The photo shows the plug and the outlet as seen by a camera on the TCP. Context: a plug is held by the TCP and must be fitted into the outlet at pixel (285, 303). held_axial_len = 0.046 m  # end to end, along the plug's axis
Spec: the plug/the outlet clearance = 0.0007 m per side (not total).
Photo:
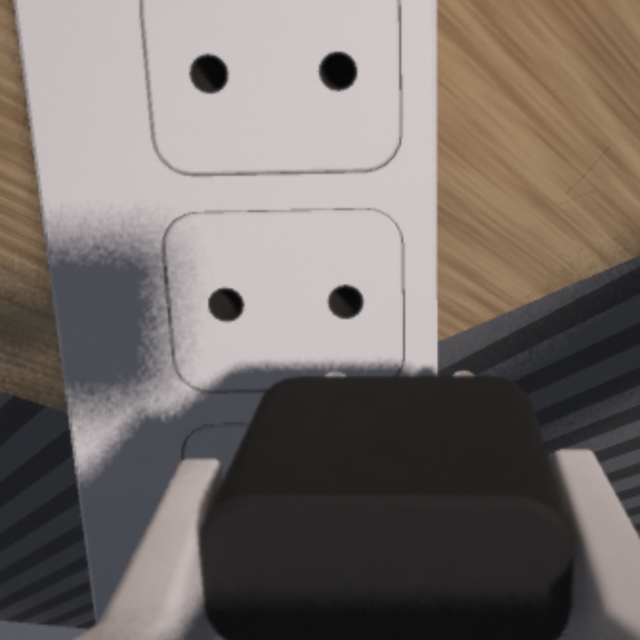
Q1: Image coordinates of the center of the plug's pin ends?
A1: (399, 383)
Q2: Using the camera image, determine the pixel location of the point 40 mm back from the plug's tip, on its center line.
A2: (386, 546)
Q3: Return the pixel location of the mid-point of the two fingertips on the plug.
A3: (387, 510)
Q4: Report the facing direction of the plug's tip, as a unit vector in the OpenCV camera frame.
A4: [0.05, -0.25, 0.97]
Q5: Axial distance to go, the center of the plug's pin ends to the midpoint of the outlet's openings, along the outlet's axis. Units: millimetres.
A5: 10.6 mm
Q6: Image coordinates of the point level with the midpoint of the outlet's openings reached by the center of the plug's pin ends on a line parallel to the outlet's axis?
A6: (397, 356)
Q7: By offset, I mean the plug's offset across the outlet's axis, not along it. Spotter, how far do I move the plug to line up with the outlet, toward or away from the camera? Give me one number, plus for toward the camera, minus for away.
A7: +7.2 mm
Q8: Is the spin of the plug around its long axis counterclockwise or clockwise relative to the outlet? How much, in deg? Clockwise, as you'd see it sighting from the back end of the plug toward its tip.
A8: 0°
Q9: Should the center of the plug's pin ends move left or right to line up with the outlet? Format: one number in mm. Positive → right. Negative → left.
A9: -18.6
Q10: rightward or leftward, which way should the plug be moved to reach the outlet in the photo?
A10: leftward
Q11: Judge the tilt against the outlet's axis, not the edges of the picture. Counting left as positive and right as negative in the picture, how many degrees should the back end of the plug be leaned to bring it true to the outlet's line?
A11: -4°
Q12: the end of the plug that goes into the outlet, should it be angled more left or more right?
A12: left
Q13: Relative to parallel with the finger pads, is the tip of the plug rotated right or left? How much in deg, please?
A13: Right, 3°
